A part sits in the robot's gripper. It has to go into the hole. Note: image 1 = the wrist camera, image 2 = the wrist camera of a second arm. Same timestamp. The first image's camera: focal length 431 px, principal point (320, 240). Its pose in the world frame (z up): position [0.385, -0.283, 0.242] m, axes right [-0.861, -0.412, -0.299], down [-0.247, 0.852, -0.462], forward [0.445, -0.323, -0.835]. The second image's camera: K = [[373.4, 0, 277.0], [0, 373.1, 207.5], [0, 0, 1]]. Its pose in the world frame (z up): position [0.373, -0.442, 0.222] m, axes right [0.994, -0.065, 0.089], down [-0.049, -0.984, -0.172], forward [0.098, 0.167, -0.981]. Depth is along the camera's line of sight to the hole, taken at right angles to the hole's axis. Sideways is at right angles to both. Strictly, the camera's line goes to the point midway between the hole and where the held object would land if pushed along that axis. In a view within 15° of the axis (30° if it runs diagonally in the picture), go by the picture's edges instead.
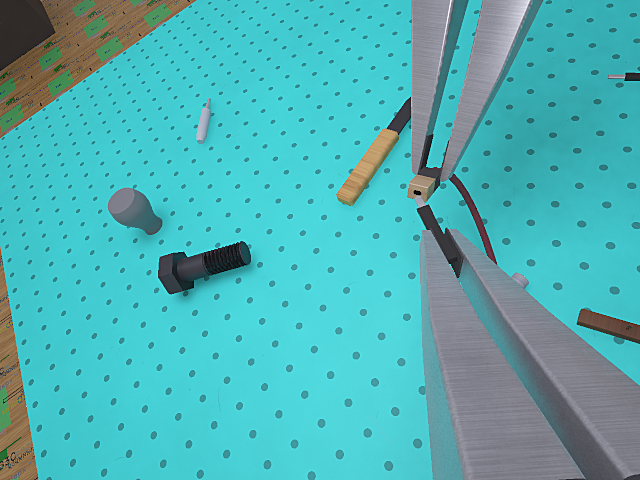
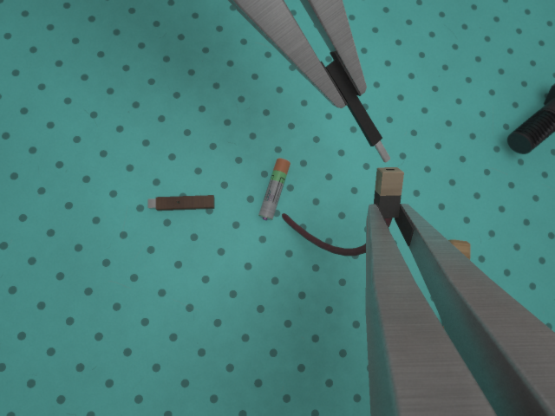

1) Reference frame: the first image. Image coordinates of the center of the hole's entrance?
(417, 192)

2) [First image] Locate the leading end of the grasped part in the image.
(417, 197)

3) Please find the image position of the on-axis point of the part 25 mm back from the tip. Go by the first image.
(431, 224)

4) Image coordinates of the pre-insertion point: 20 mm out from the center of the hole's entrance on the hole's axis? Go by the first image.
(402, 209)

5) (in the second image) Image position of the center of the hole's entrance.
(390, 169)

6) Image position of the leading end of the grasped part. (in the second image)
(387, 160)

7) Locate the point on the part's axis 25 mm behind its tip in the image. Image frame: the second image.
(361, 117)

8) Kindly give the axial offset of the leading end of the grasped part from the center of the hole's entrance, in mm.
4.5

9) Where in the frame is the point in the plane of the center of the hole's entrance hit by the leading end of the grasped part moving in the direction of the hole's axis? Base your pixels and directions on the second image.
(386, 169)

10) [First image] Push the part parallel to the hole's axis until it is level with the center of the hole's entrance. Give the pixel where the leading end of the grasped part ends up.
(420, 193)

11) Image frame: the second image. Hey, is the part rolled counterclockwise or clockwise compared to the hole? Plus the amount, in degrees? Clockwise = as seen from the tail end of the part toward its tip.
Can't tell exactly from this view: somewhere between 10° counterclockwise and 46° counterclockwise. A closer look or another angle would help.

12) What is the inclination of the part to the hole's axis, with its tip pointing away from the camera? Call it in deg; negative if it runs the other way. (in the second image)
+12

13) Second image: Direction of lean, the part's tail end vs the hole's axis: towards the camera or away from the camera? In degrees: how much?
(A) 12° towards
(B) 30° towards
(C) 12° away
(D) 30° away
A

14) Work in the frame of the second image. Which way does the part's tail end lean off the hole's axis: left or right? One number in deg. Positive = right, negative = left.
-32

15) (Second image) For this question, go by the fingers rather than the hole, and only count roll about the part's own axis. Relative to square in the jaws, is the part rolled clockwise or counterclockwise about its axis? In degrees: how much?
Can't tell exactly from this view: probably between 3° counterclockwise and 39° counterclockwise. I'd look again from closer, or from another side.

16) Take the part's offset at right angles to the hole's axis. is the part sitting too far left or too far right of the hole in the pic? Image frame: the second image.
too far left

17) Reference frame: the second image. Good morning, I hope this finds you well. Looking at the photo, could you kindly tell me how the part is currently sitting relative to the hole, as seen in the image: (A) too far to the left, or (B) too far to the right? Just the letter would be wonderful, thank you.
A

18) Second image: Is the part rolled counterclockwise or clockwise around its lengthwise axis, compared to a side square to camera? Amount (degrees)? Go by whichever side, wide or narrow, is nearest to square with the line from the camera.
Can't tell exactly from this view: probably between 6° clockwise and 51° counterclockwise. I'd look again from closer, or from another side.

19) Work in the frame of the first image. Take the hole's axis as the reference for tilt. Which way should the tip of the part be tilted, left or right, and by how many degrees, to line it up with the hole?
Right, 30 degrees

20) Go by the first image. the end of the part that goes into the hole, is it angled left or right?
left
